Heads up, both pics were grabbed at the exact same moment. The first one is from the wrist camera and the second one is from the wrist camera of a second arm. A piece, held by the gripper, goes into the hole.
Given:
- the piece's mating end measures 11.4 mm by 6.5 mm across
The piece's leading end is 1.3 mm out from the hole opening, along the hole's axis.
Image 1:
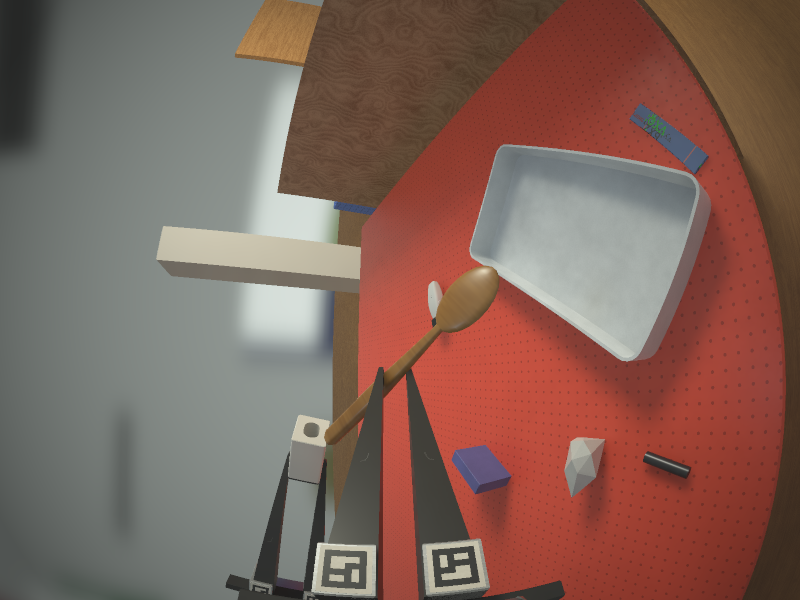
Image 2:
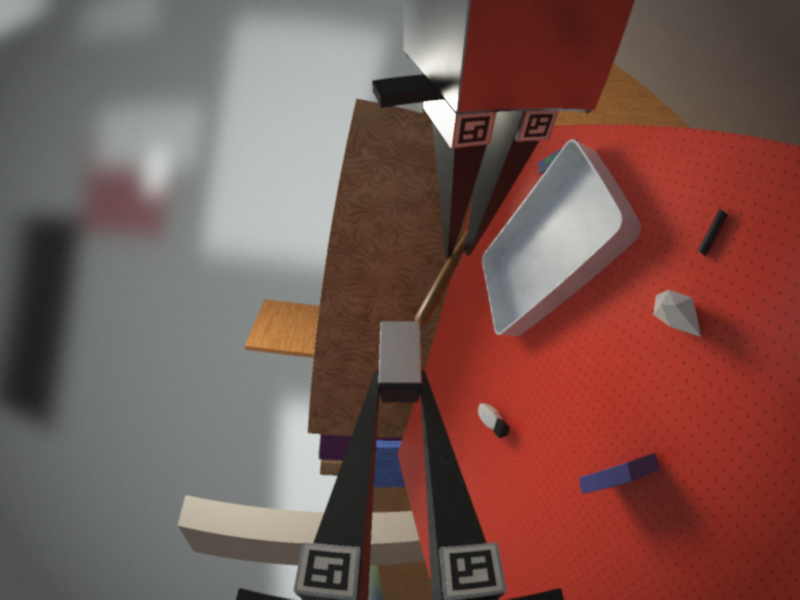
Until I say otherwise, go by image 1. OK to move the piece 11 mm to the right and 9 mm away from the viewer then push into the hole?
No. That move goes the wrong way. Swing the piece's rear end 27° to the left, pivoting on its leading end. Twist it 30° clockwise, as seen from its rear end. Move the piece 11 mm to the left and 9 mm away from the viewer. Then guide it straight in.

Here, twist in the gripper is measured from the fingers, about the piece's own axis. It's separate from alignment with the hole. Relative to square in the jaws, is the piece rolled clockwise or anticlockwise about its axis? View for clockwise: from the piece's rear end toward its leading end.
anticlockwise

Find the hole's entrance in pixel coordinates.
(311, 429)

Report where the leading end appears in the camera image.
(327, 440)

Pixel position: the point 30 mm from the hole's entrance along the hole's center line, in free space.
(317, 392)

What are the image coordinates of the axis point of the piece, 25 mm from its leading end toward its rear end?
(352, 416)

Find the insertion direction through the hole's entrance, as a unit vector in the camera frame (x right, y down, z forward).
[-0.25, 0.93, 0.28]

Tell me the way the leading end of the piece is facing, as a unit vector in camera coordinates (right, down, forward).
[-0.66, 0.73, 0.17]

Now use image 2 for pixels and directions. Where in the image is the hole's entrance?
(399, 332)

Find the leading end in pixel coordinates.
(419, 323)

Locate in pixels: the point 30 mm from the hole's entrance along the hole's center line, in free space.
(399, 291)

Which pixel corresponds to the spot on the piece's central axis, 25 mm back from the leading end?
(436, 292)

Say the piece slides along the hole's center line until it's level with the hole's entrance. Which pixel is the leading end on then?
(419, 325)

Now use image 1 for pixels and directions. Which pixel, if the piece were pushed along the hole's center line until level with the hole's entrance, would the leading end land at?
(327, 442)

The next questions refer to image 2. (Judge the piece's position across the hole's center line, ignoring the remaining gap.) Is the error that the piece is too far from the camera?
No

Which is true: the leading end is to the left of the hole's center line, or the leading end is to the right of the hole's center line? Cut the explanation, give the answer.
right
